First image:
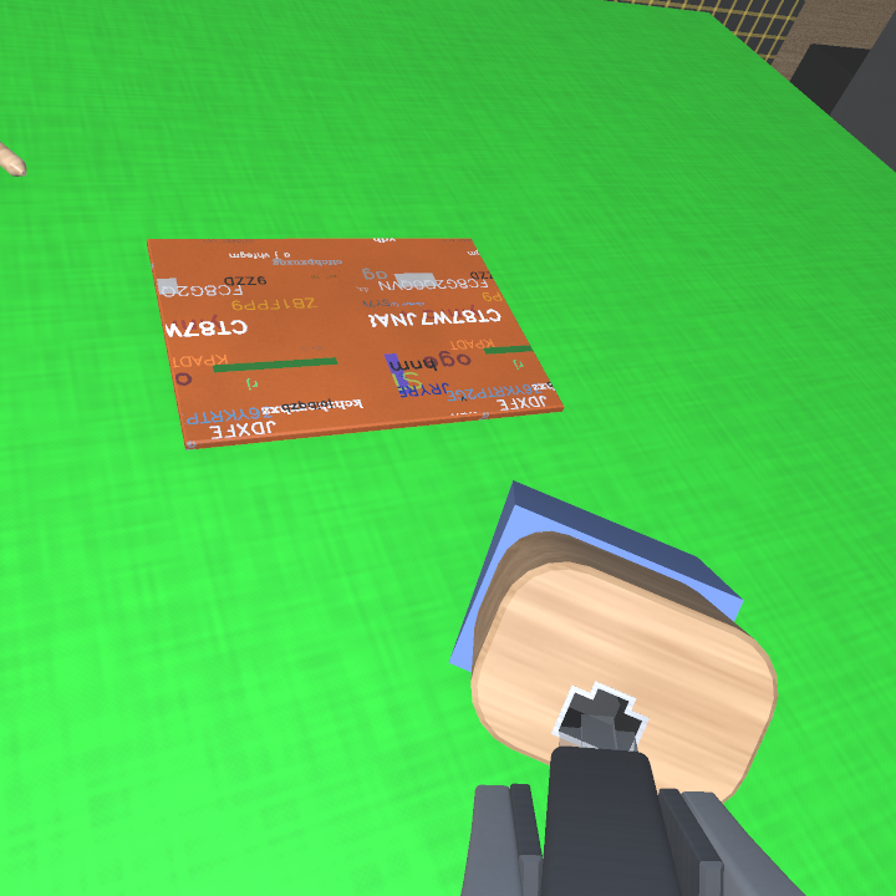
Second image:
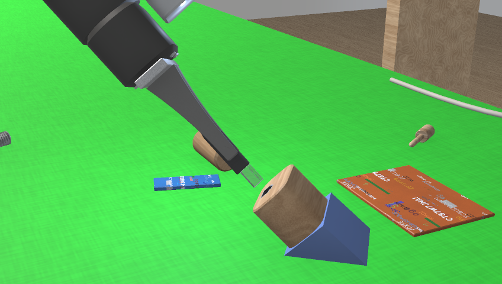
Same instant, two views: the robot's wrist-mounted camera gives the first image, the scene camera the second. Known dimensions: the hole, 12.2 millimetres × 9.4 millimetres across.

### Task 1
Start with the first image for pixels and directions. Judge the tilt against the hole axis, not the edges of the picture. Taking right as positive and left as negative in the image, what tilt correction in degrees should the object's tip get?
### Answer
-5.1°
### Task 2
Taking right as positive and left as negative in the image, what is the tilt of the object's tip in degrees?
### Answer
5.1°
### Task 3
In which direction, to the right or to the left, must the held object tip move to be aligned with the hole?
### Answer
Right
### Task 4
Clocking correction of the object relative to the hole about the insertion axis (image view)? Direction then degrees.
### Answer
CW 21.4 deg
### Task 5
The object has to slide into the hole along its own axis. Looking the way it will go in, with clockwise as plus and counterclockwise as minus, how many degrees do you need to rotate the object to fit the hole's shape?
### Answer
+21.4°
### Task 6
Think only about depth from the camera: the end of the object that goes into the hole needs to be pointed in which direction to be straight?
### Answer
Toward the camera
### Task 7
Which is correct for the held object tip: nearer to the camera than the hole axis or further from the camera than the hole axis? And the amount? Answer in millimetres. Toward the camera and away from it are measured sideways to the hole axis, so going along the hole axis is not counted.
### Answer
0.2 mm further
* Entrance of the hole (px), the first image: x=600, y=725
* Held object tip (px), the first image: x=596, y=749
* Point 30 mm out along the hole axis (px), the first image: x=632, y=814
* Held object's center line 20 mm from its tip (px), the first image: x=600, y=805
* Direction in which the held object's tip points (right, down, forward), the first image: [0.15, 0.00, 0.99]
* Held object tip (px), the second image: x=257, y=184
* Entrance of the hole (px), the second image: x=266, y=191
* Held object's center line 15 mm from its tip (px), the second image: x=243, y=168
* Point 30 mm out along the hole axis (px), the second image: x=237, y=162
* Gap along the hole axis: 7.8 mm
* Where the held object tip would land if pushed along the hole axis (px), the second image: x=265, y=191
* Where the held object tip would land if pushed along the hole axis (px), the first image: x=589, y=730
